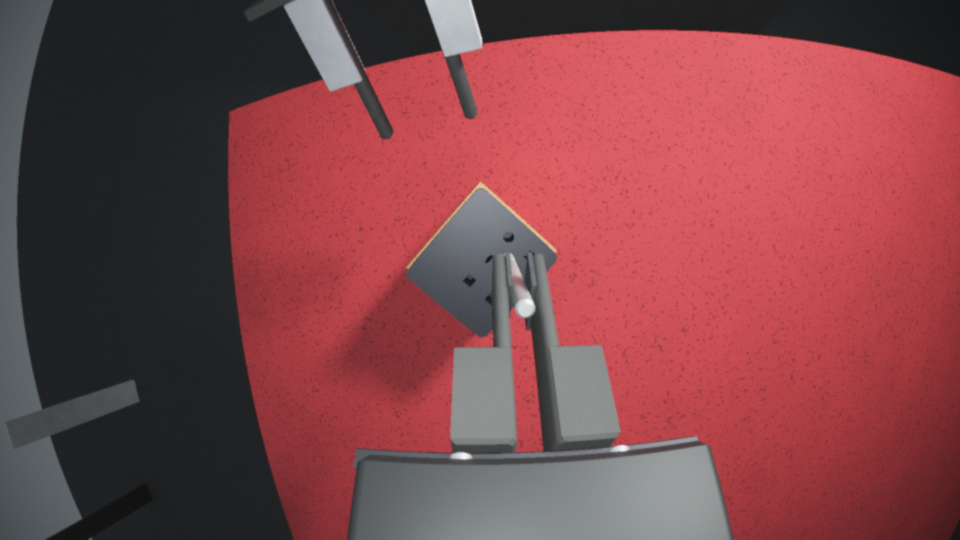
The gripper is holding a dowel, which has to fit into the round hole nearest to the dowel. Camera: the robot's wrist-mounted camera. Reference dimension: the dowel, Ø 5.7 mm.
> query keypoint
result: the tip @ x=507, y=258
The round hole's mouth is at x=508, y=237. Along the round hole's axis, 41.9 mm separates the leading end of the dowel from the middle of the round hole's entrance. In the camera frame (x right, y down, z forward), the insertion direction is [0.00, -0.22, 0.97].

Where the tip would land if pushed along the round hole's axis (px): x=502, y=243
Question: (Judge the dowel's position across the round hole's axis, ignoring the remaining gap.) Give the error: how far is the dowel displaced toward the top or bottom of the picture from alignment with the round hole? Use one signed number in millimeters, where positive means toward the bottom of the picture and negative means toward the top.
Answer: +4 mm
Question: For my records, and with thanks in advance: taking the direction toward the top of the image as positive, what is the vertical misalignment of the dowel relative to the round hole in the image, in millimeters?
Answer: -4 mm
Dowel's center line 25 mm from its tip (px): x=511, y=270
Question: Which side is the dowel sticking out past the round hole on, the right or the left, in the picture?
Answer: left
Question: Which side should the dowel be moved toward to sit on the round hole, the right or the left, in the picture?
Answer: right
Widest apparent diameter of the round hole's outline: 11 px
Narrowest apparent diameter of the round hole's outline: 11 px
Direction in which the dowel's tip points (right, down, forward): [0.00, -0.22, 0.97]
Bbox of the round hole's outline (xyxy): [503, 231, 514, 242]
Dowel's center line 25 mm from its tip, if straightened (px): x=511, y=270
